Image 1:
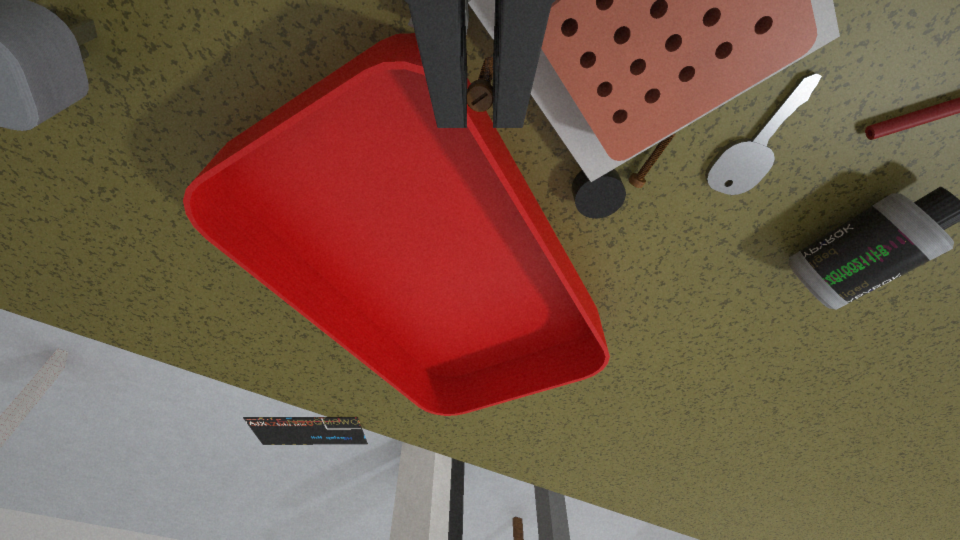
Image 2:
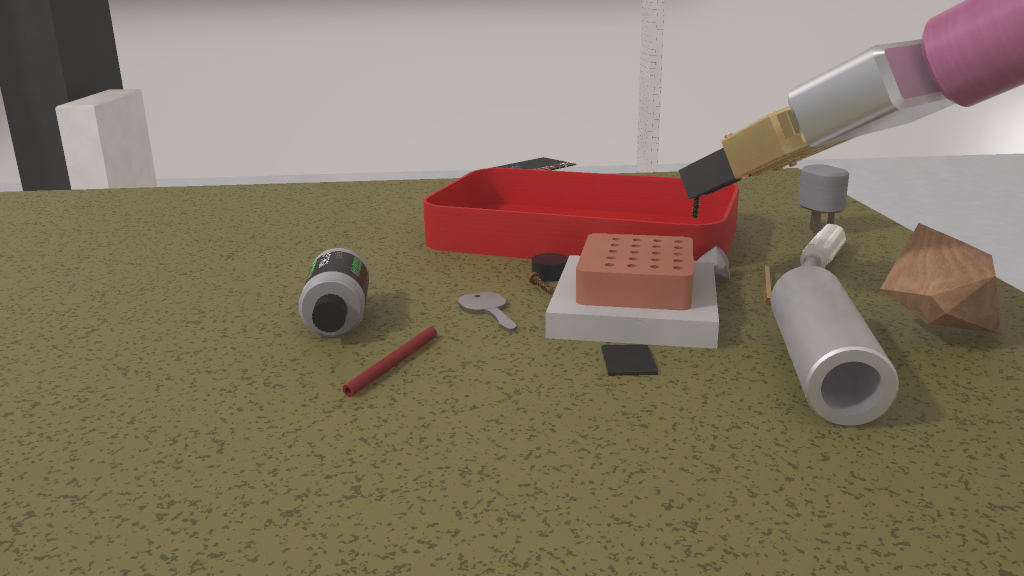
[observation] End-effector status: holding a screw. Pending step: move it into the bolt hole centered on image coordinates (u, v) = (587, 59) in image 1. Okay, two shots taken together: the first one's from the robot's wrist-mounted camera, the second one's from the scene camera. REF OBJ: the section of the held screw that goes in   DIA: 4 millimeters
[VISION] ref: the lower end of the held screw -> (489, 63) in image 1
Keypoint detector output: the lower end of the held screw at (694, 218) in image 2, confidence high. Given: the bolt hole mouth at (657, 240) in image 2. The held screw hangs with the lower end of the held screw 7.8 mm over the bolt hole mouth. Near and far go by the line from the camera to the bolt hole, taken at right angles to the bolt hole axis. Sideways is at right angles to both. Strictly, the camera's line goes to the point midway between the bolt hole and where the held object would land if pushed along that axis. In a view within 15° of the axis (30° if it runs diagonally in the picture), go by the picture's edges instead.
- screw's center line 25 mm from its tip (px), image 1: (480, 94)
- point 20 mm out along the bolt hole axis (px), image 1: (600, 82)
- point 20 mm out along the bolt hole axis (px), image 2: (659, 207)
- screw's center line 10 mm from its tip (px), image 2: (696, 201)
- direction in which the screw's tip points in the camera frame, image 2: [-0.07, 0.96, 0.27]
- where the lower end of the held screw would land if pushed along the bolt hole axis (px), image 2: (693, 230)
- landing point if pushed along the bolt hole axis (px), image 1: (489, 54)
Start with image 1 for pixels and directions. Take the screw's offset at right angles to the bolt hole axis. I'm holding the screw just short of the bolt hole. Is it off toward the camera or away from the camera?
It's off toward the camera.
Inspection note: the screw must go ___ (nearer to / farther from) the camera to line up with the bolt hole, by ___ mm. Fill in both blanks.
Farther from, 13.6 mm
